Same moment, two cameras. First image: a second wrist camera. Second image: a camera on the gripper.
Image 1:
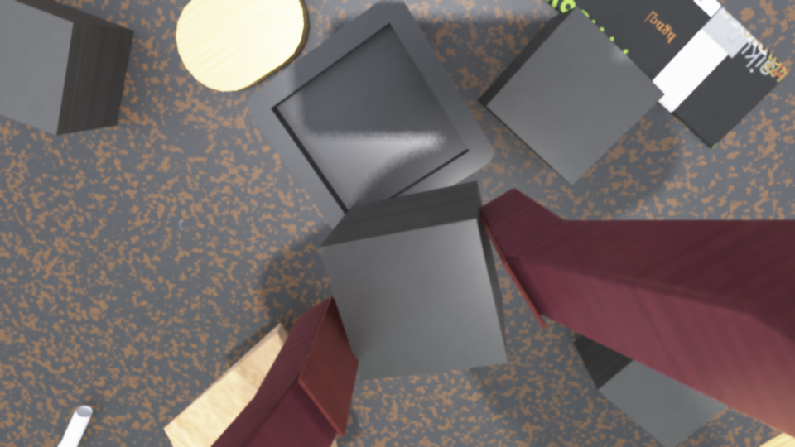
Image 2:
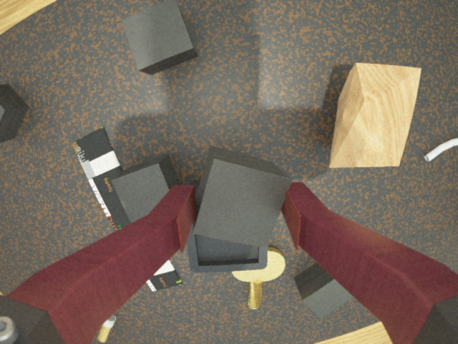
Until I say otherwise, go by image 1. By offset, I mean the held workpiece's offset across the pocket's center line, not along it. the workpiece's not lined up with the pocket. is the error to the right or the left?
to the right
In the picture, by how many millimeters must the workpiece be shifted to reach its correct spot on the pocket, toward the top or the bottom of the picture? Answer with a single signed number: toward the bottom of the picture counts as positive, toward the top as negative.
-29.3 mm
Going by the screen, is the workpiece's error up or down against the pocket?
The error is down on the screen.
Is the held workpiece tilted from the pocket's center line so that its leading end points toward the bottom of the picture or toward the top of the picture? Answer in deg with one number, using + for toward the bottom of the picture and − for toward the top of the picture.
-3
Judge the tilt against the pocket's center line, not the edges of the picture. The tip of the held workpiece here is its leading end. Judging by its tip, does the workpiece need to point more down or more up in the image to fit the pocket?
down
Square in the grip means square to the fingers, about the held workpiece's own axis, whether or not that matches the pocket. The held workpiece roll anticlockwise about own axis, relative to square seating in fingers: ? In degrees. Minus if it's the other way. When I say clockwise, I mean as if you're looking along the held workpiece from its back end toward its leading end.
-19
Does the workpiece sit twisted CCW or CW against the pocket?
It sits twisted 19° CW.
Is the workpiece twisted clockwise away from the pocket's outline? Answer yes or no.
Yes
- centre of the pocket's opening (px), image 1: (369, 129)
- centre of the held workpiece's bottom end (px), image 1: (427, 252)
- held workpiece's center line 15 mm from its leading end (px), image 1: (420, 279)
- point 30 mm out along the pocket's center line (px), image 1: (348, 147)
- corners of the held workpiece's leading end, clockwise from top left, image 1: (351, 206), (477, 180), (502, 298), (383, 316)
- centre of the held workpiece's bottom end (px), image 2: (232, 184)
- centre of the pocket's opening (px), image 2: (227, 239)
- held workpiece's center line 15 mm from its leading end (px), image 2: (237, 196)
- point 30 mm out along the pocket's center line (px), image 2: (228, 274)
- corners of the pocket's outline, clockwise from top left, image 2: (192, 212), (259, 208), (258, 262), (198, 265)
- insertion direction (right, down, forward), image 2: [-0.02, -0.26, 0.96]
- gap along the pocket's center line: 3.9 mm
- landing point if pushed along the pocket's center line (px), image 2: (232, 181)
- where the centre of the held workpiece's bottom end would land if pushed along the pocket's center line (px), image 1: (427, 247)
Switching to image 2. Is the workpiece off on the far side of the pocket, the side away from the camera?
No
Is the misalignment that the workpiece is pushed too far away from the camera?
No
